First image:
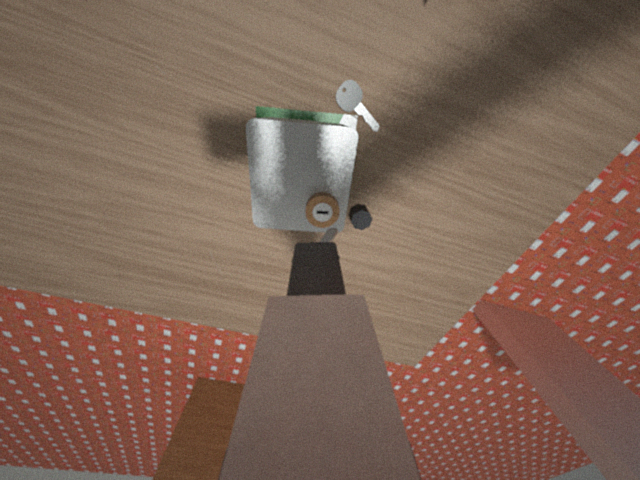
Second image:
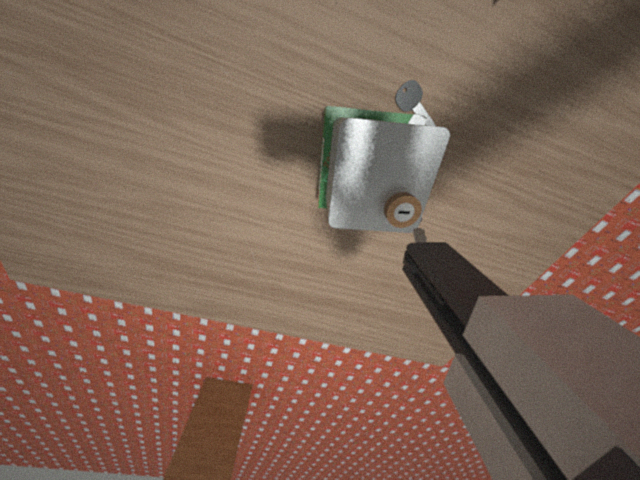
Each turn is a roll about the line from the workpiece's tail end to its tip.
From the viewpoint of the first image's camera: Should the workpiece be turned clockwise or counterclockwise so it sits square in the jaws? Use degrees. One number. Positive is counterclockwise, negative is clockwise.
0
